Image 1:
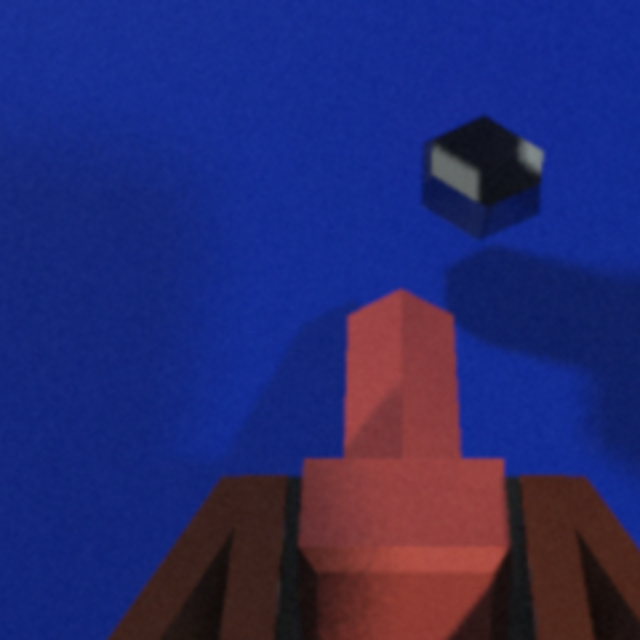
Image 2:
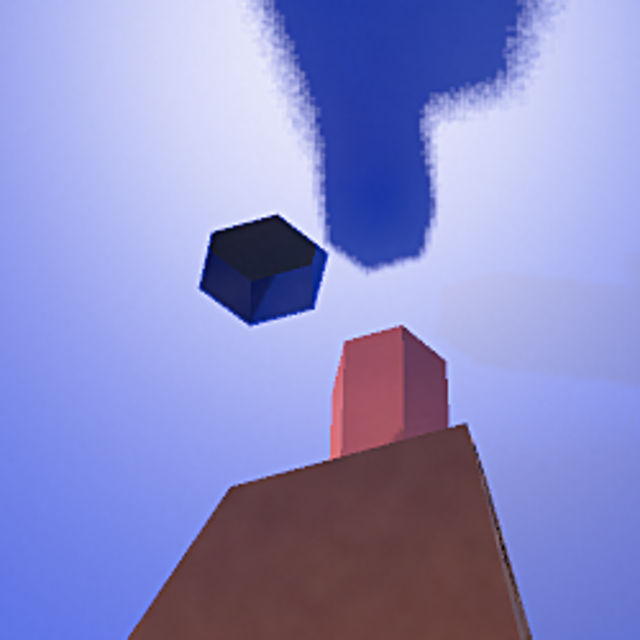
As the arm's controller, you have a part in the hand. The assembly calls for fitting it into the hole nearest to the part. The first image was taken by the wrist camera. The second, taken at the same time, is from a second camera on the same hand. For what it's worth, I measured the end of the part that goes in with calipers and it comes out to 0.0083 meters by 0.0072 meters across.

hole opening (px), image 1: (481, 179)
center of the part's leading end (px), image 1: (400, 342)
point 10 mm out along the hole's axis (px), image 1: (466, 241)
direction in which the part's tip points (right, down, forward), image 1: [0.00, -0.55, 0.84]
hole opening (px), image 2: (263, 271)
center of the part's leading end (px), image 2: (389, 376)
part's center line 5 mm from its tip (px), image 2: (389, 412)
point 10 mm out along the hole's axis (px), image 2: (263, 352)
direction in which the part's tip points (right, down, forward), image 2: [0.00, -0.55, 0.84]
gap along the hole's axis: 11 mm
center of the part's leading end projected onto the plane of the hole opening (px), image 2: (383, 290)
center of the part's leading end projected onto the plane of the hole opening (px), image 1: (419, 273)

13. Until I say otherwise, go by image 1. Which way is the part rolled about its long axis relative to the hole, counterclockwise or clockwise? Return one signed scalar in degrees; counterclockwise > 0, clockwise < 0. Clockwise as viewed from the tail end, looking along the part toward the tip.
1

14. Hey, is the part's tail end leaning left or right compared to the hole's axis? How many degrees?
right, 8°

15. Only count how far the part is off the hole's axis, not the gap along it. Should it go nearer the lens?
Yes

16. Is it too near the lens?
No
